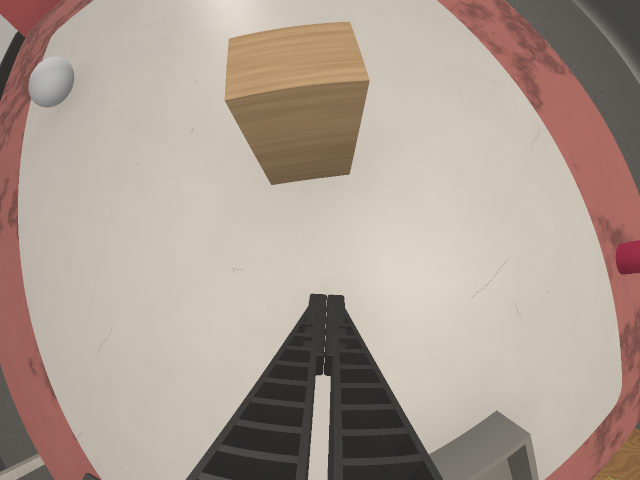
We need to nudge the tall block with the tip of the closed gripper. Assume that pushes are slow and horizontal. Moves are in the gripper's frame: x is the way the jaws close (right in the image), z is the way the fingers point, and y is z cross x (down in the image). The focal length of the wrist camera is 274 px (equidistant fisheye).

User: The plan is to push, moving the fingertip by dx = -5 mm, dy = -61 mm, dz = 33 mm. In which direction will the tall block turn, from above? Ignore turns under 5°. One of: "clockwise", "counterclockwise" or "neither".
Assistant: counterclockwise

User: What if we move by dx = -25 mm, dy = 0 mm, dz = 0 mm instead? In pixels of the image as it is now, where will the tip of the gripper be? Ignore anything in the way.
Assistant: [270, 300]
